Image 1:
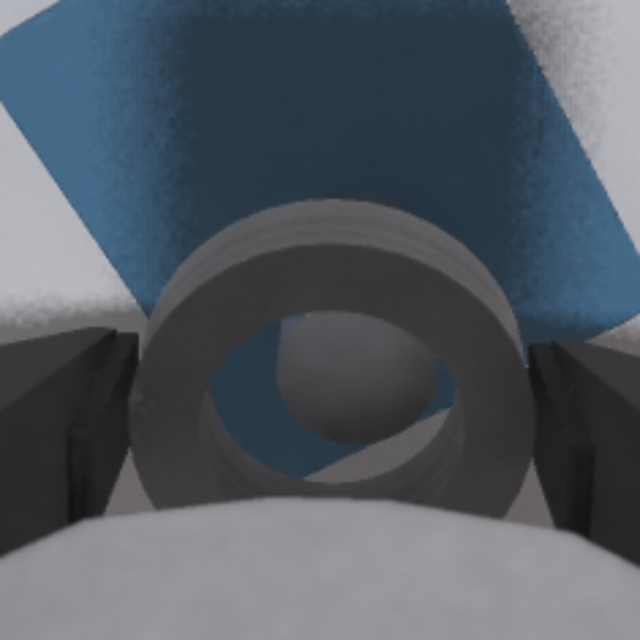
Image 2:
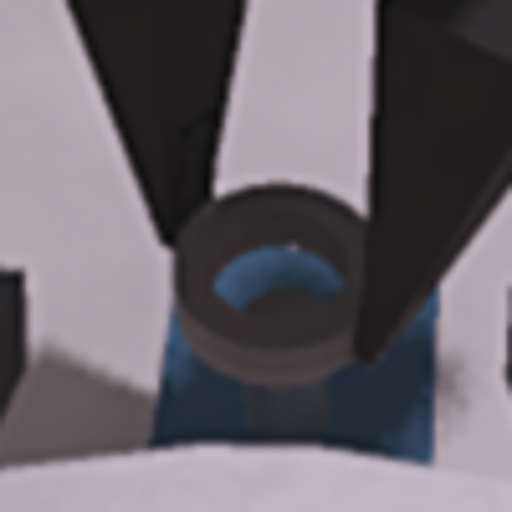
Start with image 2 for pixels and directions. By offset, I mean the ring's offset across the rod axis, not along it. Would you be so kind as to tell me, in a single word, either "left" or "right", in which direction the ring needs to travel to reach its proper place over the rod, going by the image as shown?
right
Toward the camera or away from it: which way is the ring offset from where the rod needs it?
Away
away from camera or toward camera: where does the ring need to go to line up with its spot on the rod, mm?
toward camera, 2.7 mm
